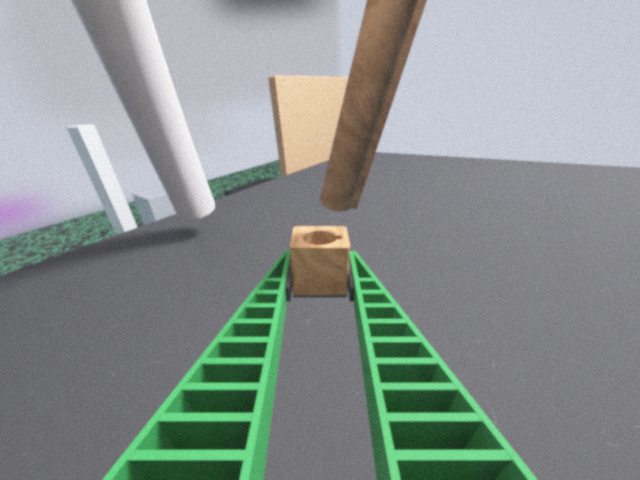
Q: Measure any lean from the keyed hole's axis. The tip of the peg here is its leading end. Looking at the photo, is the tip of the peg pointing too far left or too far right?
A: It's pointing too far left.

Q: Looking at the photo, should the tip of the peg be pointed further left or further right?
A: It should be pointed further right.

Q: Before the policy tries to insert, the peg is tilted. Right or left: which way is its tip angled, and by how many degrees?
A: Left, 12 degrees

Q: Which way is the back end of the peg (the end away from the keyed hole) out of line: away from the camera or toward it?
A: Toward it

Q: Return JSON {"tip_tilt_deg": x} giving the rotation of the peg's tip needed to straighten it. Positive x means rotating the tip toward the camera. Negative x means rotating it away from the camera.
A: {"tip_tilt_deg": 7}

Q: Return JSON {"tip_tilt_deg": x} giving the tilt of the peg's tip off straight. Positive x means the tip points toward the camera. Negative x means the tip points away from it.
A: {"tip_tilt_deg": -7}

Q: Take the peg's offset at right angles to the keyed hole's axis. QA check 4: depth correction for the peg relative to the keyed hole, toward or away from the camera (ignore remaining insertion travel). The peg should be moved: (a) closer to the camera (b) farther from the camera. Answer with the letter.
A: a

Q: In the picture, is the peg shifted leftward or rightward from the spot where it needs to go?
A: It's shifted rightward.

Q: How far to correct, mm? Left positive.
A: 6.9 mm
